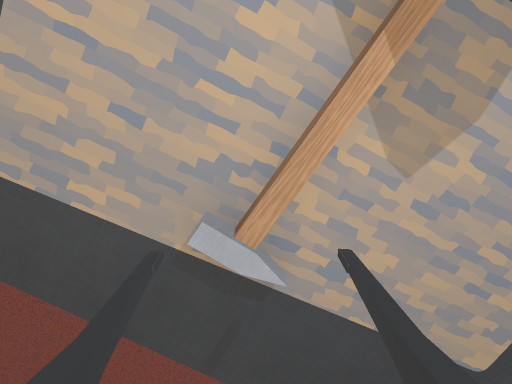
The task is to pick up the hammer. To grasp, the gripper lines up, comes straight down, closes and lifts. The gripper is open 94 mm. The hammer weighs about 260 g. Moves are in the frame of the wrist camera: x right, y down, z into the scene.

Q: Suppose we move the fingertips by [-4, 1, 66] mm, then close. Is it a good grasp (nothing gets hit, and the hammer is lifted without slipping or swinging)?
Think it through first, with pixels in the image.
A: Open fingertips: [186, 236] and [308, 236]
Their height above the table: 8 mm
Way in: clear.
The fingers overlap it by 13 mm from their tips.
Width at the pads: 54 mm
Once gripped, the pads press on it about 15° from head-on.
Weight: about 260 g
Center of mass: [245, 233], 15 mm horizontally from the middle of where it's gripped
The pads can hold that.
Answer: Yes
